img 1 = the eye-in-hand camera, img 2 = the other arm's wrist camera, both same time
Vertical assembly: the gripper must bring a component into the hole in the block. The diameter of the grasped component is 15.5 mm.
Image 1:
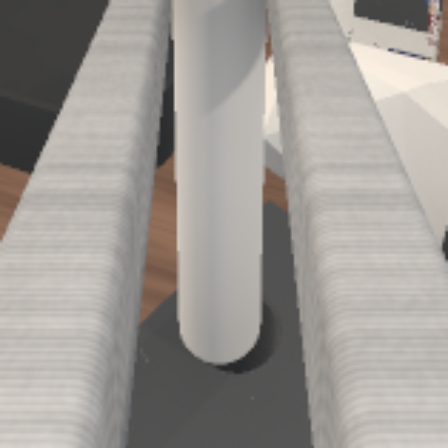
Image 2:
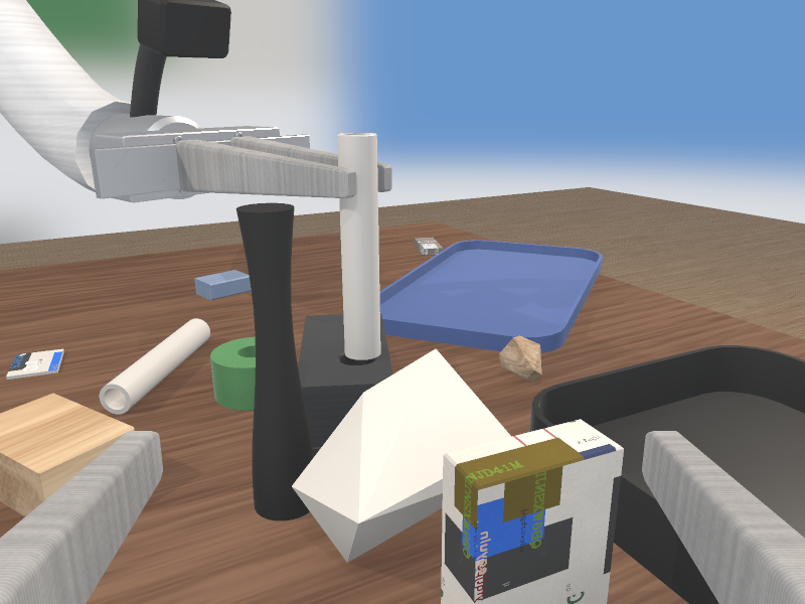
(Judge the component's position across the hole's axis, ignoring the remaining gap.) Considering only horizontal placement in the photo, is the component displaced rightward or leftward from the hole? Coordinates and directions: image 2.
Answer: It's displaced rightward.
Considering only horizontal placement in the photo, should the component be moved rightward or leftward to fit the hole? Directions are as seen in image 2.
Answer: It should be moved leftward.
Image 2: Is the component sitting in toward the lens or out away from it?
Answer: out
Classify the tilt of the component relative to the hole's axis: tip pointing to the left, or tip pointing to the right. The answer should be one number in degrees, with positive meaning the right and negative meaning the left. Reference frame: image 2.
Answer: 0
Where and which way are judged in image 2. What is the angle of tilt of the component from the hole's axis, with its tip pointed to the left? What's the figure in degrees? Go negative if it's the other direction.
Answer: 0
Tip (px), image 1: (219, 321)
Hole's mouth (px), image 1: (236, 326)
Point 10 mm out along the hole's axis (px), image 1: (237, 286)
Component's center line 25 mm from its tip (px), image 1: (219, 216)
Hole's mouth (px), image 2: (357, 357)
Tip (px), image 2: (362, 353)
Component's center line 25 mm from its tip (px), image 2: (361, 297)
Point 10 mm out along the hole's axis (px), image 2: (356, 335)
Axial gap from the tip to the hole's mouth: 0.1 cm
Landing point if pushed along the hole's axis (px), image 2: (362, 355)
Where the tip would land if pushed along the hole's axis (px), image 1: (219, 325)
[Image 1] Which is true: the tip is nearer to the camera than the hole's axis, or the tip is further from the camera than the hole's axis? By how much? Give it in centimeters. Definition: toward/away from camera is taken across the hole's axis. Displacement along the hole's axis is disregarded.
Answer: 0.0 cm
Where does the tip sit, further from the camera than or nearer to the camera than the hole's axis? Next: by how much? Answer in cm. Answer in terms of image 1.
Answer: 0.0 cm
